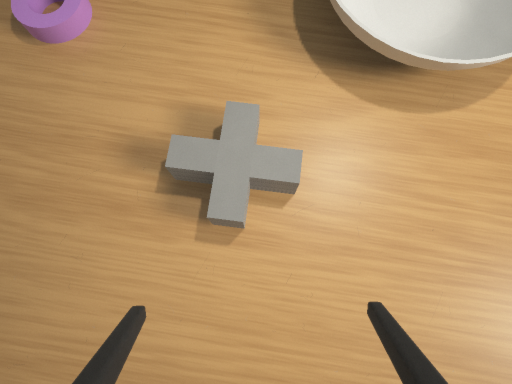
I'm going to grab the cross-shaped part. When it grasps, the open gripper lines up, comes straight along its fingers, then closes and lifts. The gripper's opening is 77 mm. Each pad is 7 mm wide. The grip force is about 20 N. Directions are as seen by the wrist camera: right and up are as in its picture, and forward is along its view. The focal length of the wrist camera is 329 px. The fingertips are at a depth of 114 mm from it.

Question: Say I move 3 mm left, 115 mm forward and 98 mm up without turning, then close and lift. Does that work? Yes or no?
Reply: No

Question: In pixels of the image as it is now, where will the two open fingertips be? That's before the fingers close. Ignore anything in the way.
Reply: [197, 110] and [307, 108]
